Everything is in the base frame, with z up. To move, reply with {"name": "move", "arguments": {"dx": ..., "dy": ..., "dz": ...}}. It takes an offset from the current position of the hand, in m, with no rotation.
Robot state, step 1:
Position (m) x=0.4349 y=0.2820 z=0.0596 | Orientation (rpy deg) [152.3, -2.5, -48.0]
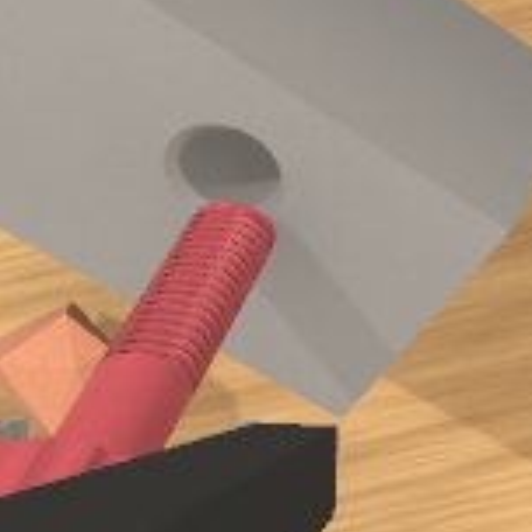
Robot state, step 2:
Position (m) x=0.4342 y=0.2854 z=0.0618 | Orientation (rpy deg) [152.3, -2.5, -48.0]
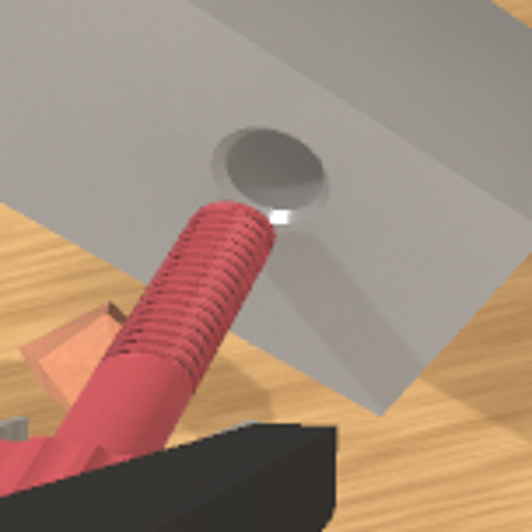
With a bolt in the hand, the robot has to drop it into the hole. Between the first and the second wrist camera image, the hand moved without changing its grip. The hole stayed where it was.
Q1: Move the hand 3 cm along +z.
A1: {"name": "move", "arguments": {"dx": 0.0000, "dy": 0.0000, "dz": 0.0300}}
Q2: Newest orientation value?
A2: [152.3, -2.5, -48.0]
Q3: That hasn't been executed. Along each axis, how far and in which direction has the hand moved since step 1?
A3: x=-0.0007 y=0.0034 z=0.0022
